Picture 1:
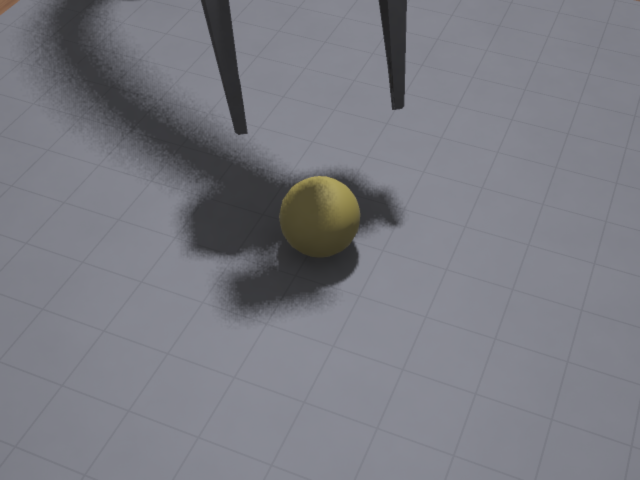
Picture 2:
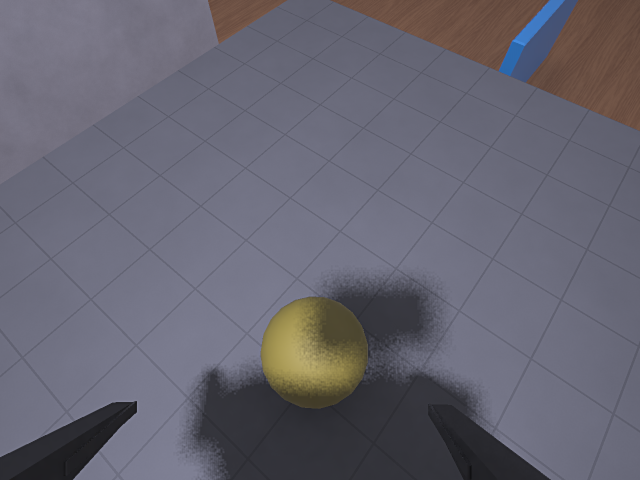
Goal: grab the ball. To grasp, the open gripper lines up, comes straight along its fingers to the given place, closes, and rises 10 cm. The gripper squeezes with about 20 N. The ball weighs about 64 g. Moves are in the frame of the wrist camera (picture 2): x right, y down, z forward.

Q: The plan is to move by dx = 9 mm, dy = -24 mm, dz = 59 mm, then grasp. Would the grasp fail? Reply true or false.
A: true
